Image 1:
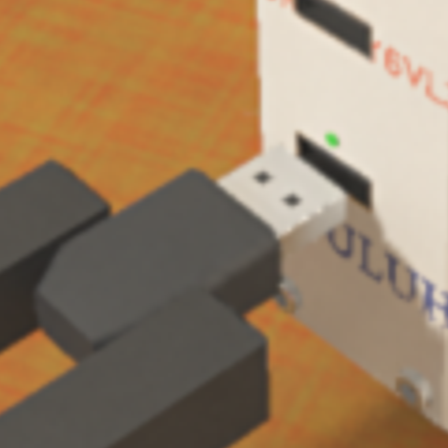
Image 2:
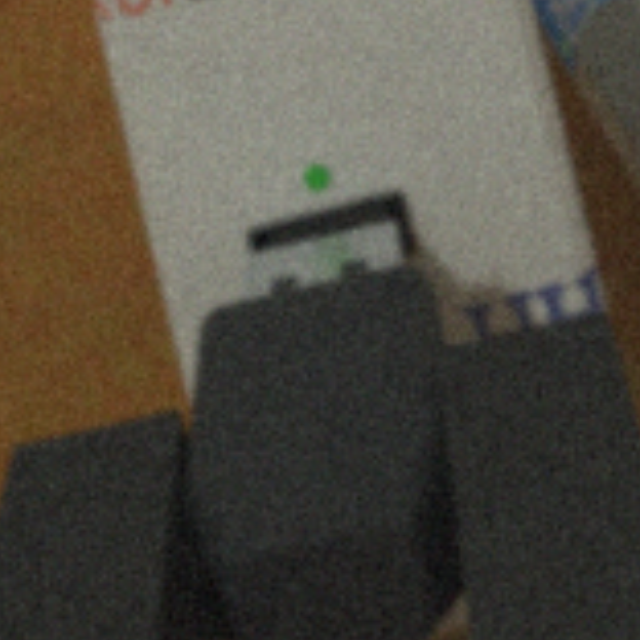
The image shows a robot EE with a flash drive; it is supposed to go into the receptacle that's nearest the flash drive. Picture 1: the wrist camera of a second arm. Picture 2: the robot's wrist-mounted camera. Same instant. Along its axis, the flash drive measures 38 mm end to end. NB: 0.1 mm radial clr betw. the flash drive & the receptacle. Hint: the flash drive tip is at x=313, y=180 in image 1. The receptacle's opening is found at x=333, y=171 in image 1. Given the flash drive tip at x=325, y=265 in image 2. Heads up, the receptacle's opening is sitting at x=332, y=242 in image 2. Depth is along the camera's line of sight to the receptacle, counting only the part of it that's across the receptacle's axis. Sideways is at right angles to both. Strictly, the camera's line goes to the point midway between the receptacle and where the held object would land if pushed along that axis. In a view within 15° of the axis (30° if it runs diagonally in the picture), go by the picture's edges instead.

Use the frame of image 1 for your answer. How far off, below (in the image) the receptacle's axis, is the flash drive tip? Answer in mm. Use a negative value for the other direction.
-0.5
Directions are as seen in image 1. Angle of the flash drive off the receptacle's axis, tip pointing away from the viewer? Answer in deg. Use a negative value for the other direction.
-3
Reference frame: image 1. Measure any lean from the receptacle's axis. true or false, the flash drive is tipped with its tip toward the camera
true
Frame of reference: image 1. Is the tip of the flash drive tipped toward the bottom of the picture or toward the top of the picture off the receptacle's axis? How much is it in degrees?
2° down
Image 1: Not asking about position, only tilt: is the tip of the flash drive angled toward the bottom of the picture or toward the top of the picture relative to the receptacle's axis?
Down
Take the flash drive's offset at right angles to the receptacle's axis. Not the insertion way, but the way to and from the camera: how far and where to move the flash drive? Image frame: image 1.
0.7 mm closer to the camera
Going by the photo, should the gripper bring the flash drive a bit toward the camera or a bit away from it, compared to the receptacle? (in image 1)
A bit toward the camera, 0.7 mm.
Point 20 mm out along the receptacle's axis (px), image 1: x=214, y=253
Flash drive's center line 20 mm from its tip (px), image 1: x=186, y=260
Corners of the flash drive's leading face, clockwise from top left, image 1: x=279, y=141, x=346, y=192, x=347, y=220, x=280, y=169
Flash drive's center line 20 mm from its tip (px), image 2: x=328, y=420
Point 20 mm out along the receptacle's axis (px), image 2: x=351, y=381
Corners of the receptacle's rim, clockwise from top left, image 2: x=249, y=232, x=401, y=192, x=416, y=252, x=263, y=292
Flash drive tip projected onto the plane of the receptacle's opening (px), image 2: x=323, y=248
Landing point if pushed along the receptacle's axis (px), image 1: x=329, y=169
